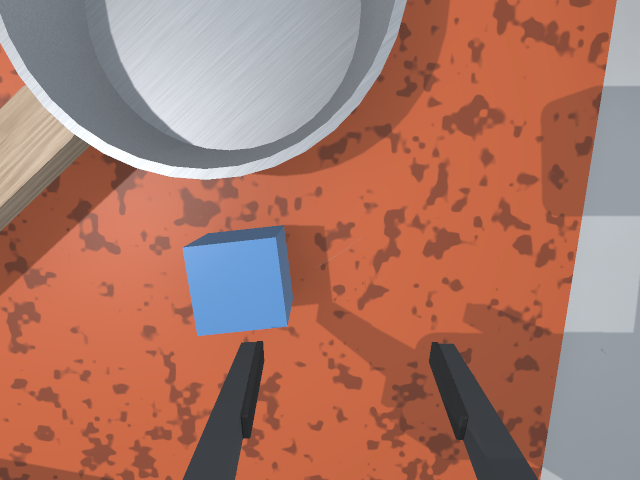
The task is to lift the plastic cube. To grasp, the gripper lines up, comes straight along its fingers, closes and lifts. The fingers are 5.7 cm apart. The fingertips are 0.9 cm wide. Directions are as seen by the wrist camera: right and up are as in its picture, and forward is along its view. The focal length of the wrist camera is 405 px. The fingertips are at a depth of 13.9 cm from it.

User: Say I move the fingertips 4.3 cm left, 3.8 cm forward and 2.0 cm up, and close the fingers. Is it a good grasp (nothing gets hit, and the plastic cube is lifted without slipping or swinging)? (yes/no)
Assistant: yes
